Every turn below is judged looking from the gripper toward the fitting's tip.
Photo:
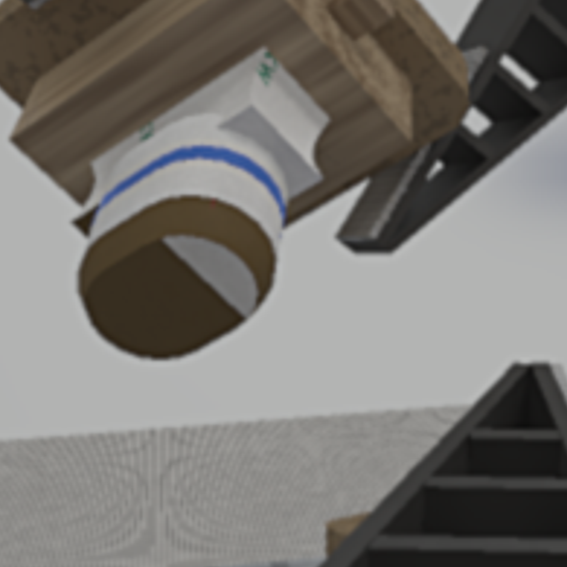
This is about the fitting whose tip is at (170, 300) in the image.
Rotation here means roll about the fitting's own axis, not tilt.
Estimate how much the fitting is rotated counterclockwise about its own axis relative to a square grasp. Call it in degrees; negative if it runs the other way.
+10
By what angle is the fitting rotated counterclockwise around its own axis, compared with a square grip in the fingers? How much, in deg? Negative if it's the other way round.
+10
